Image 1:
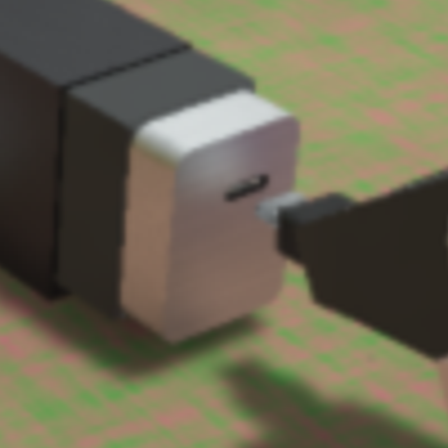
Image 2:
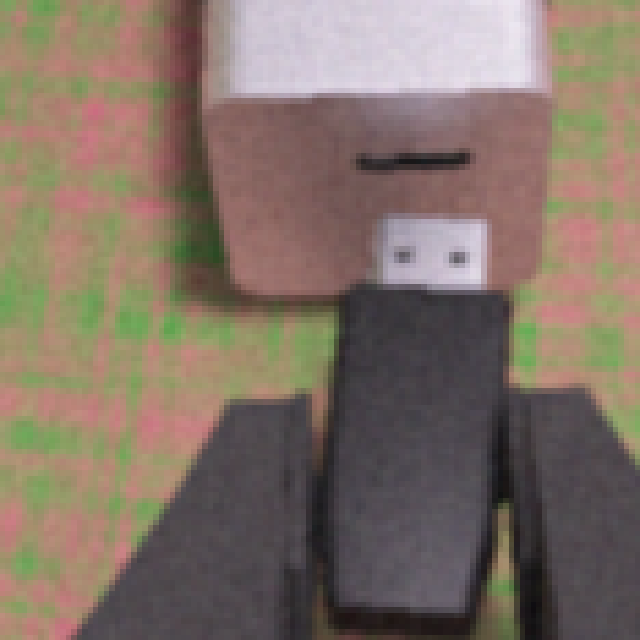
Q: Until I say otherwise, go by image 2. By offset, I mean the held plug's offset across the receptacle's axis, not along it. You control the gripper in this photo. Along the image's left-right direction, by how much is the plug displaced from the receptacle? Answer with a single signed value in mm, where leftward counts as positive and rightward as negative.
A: -1 mm
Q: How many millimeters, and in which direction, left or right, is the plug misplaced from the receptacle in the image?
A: 1 mm, right
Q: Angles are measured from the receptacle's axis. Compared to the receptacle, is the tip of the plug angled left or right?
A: Right.
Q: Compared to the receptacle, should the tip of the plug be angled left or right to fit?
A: Left.
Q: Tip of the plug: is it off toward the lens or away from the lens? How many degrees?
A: Away from the lens, 5°
